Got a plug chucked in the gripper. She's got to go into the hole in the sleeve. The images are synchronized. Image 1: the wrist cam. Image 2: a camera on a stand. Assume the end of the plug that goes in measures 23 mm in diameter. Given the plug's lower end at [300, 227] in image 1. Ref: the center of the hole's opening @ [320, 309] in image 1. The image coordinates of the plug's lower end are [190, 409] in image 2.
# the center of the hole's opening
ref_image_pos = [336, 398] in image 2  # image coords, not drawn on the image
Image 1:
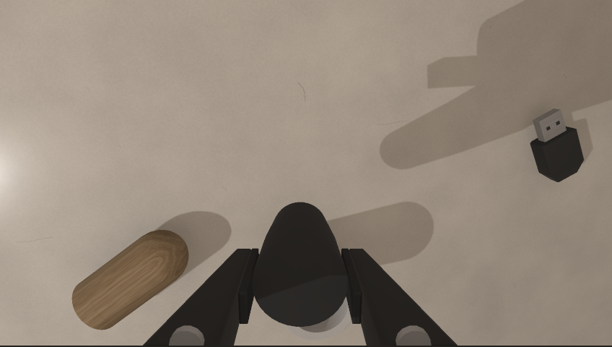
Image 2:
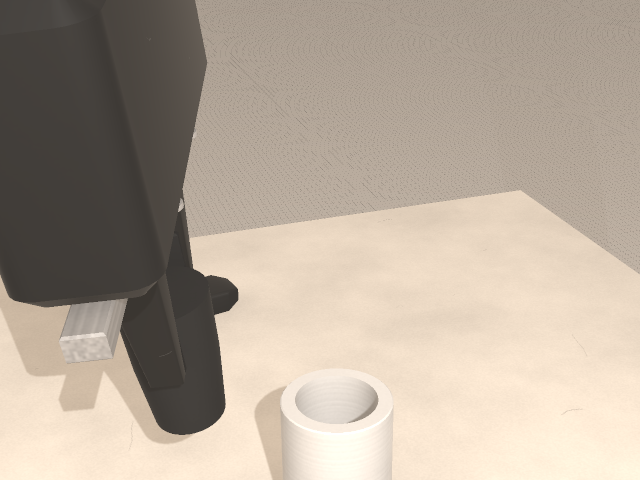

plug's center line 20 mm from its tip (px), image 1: [300, 251]
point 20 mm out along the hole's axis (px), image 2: [336, 337]
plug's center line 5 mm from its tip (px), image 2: [186, 395]
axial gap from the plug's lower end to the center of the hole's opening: 4.1 mm
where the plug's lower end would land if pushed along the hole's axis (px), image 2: [191, 421]
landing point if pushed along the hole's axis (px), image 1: [298, 222]
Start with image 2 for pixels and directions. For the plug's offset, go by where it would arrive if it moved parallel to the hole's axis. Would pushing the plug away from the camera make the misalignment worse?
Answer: No
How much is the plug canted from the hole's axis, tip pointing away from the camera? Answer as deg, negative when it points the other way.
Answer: 7
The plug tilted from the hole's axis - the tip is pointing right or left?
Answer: right
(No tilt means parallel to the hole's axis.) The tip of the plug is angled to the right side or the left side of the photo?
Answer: It is angled to the right side.
